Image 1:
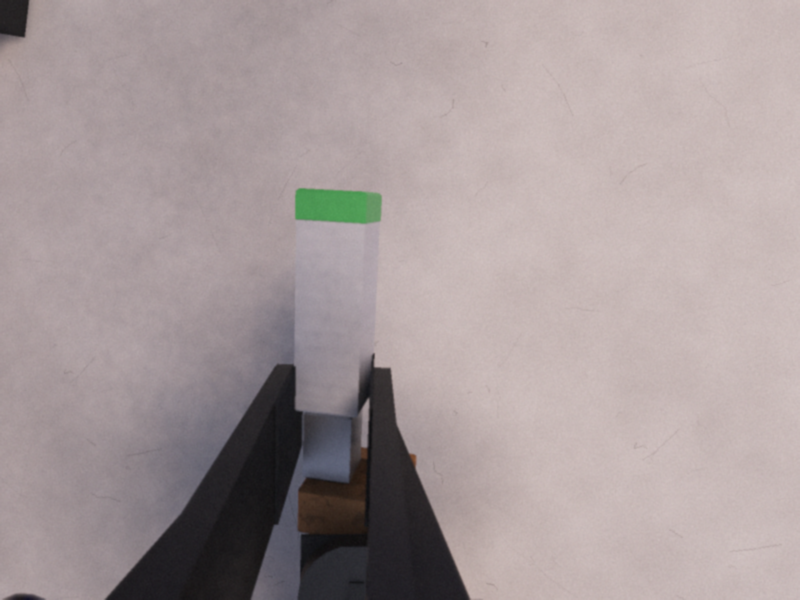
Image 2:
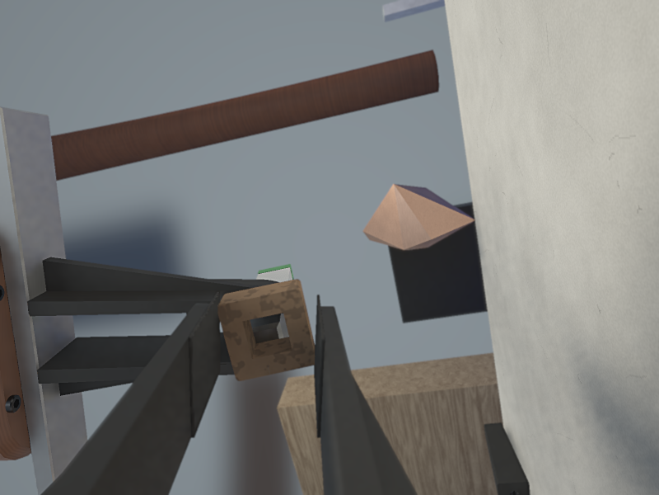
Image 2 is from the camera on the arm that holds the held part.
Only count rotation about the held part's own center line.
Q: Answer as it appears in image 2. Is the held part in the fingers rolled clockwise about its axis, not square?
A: no
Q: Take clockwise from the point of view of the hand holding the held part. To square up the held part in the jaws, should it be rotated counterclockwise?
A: no
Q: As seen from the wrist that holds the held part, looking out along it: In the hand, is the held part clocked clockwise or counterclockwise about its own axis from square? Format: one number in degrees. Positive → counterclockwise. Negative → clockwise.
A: 14
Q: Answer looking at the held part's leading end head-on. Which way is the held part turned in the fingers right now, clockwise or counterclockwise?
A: clockwise
